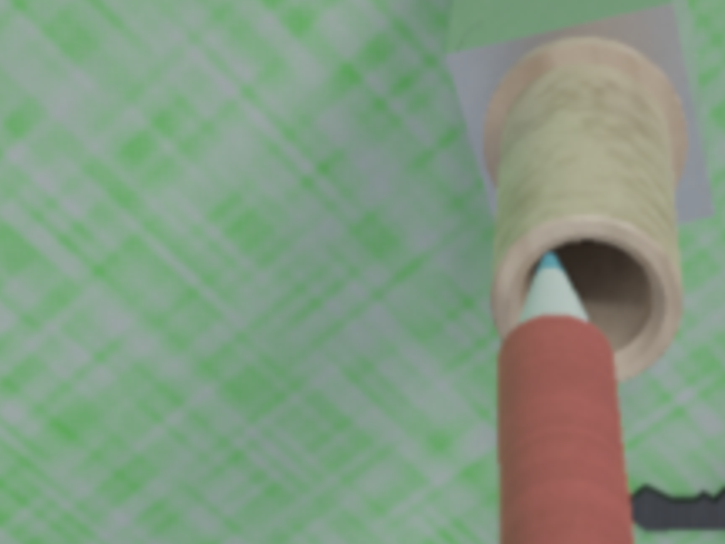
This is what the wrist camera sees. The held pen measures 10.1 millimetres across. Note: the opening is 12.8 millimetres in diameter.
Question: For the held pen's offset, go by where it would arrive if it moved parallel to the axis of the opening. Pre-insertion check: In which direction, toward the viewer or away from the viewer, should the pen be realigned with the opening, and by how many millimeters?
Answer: Away from the viewer, 5.7 mm

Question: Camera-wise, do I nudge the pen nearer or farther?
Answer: farther

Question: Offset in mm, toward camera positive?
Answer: 5.7 mm

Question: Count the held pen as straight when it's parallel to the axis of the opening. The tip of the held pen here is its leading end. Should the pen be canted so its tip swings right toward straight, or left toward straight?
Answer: Right

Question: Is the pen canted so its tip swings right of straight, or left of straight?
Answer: Left

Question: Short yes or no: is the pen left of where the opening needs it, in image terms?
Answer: Yes
